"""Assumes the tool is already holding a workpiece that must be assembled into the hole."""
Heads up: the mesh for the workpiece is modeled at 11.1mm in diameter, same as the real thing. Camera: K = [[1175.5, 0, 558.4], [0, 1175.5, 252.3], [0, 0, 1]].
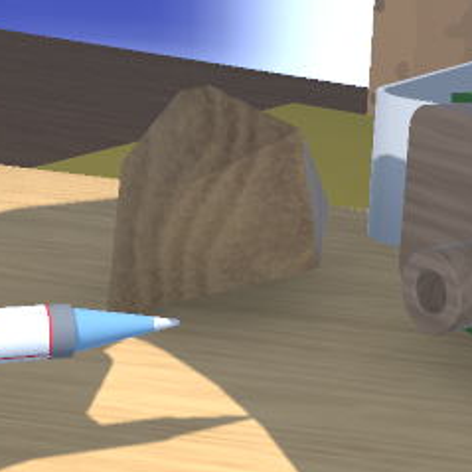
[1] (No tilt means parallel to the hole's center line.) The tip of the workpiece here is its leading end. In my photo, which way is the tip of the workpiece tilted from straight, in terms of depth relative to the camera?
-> Toward the camera

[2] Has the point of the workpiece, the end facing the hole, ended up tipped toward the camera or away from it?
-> Toward the camera

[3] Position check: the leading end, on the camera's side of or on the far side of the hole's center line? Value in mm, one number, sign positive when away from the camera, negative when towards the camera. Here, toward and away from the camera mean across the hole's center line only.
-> +3.1

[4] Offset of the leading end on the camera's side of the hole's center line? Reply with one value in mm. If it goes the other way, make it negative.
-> -3.1

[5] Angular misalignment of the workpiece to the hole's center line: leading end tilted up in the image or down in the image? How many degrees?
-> 7° down

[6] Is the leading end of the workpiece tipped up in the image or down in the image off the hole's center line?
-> Down

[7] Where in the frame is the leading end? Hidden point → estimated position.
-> [178, 322]

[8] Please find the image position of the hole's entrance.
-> [429, 292]

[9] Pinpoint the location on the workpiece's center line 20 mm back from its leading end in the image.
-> [80, 329]

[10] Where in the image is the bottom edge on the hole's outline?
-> [434, 314]

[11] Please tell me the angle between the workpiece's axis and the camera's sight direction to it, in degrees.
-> 75

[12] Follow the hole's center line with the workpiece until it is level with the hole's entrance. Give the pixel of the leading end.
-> [417, 273]

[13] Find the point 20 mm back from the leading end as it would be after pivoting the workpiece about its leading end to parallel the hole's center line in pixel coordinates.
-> [89, 340]
